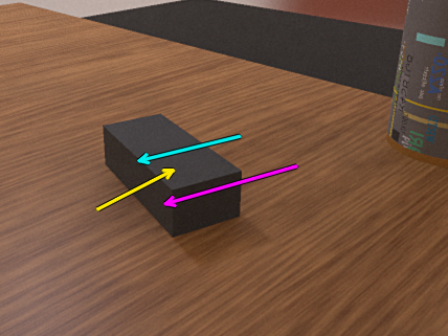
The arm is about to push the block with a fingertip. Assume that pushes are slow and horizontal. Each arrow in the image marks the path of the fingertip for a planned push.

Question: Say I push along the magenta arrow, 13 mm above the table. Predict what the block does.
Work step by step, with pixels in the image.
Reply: The push goes from (296, 166) to (165, 203).
In the image, it goes mostly left.
The center of mass is at (165, 167).
The push's line passes below the center of mass.
Pushing left, below the center of mass, turns it clockwise.
Answer: It slides, and turns clockwise by about 50° (seen from above).
